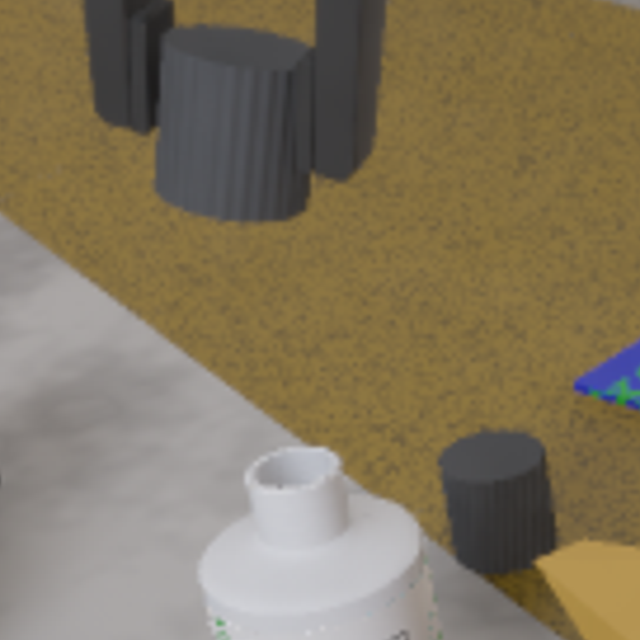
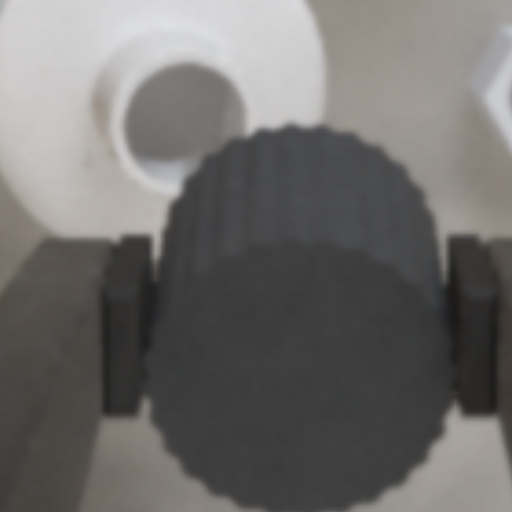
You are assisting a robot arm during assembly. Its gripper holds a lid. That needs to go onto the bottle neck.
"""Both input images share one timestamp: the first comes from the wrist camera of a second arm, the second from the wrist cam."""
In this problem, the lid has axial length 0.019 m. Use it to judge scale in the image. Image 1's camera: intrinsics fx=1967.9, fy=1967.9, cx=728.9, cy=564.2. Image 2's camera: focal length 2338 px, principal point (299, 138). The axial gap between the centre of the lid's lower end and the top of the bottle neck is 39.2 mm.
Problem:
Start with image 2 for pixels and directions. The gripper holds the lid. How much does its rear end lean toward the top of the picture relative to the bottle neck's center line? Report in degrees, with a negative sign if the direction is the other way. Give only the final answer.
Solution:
-8

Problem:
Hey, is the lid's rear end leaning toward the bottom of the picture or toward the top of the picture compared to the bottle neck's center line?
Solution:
Down

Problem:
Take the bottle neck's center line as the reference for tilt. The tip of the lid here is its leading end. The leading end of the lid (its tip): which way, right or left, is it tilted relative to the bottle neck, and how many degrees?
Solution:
Right, 14°
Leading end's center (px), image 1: (231, 196)
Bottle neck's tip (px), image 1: (292, 468)
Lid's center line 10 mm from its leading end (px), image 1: (237, 118)
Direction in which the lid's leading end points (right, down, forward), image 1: [-0.19, 0.87, 0.45]
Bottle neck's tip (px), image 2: (185, 124)
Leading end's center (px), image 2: (299, 252)
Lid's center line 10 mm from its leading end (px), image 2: (299, 317)
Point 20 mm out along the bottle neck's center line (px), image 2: (237, 183)
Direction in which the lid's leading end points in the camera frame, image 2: [0.00, -0.37, 0.93]
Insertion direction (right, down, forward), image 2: [-0.24, -0.23, 0.94]
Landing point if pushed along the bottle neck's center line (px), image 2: (187, 124)
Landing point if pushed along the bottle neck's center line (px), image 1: (291, 468)

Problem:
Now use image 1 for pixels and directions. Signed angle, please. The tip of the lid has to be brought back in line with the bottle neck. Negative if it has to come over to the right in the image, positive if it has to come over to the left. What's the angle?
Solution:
-16°
